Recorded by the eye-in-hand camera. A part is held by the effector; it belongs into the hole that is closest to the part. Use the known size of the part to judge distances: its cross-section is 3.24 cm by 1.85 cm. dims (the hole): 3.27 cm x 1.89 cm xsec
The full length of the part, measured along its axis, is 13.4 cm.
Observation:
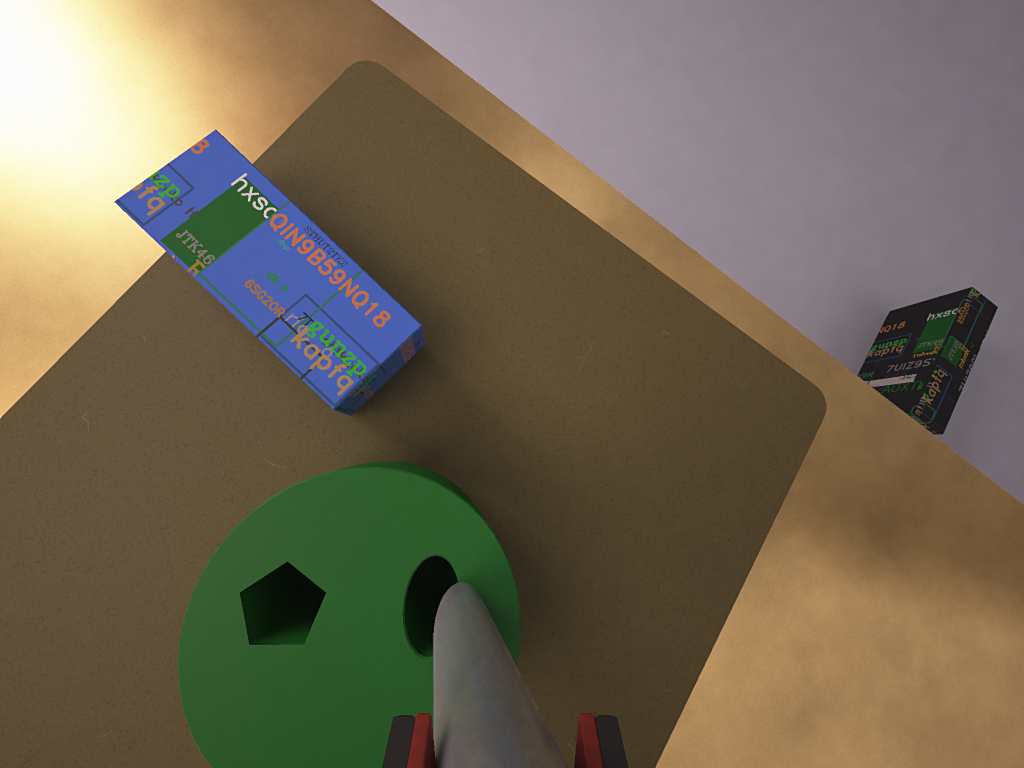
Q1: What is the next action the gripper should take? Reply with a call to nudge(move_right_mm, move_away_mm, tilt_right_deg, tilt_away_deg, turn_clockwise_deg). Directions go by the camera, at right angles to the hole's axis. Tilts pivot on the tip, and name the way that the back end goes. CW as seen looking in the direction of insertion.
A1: nudge(-8.9, -9.2, -1, 8, 3)
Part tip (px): [461, 634]
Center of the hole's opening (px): [432, 606]
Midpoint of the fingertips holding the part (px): [505, 760]
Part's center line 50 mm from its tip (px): [474, 696]
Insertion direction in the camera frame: [-0.16, 0.15, 0.97]
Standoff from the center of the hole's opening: 3.4 mm
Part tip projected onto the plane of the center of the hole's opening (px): [460, 630]
